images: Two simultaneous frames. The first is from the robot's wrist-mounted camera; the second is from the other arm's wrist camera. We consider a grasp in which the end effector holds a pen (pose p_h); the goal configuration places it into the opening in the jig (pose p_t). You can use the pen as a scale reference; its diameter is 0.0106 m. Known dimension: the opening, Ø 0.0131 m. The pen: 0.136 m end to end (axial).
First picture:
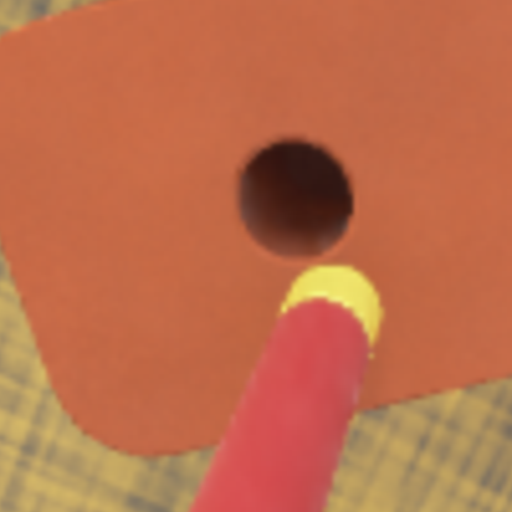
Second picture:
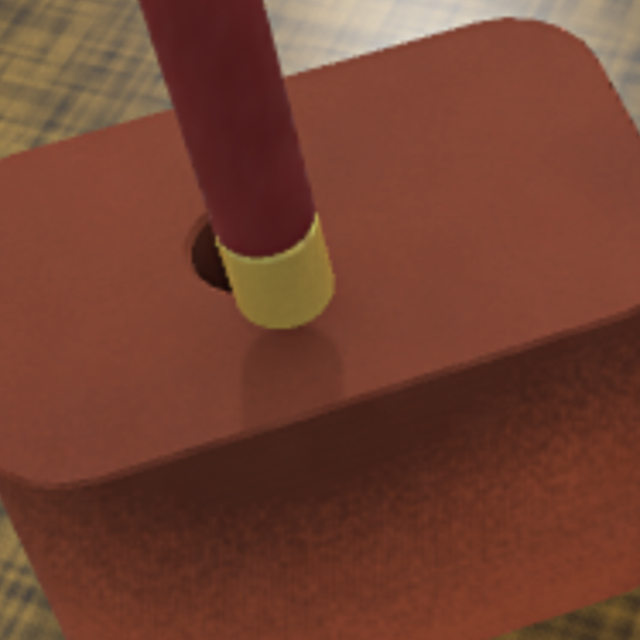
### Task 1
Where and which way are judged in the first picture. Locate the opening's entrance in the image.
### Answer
(294, 202)
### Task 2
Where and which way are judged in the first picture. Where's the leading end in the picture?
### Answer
(335, 309)
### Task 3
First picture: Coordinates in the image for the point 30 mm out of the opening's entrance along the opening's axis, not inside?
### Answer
(261, 254)
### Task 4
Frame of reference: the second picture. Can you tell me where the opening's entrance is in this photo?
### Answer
(248, 244)
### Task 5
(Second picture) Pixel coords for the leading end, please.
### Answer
(286, 293)
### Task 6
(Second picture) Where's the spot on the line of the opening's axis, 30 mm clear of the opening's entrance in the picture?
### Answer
(200, 47)
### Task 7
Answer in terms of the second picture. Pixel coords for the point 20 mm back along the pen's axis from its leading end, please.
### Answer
(252, 175)
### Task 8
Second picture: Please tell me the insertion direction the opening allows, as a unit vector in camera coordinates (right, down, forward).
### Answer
[0.06, 0.63, 0.78]
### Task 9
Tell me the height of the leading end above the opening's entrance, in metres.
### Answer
0.0039
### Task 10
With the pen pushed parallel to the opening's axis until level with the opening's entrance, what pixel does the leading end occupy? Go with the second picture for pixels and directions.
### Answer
(291, 316)
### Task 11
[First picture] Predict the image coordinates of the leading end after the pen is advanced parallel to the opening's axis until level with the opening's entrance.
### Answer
(337, 301)
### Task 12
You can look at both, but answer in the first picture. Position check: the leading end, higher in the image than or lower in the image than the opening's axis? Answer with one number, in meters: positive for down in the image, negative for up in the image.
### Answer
0.0112
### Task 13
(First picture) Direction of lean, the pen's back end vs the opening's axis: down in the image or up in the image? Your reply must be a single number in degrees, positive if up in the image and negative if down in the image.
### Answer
-4
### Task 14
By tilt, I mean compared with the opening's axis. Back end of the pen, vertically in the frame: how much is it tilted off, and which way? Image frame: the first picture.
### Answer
4°, down
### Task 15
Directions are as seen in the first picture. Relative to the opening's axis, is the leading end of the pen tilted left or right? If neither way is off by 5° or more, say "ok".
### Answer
ok
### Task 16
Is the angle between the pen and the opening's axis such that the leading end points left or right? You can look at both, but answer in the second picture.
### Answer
Right
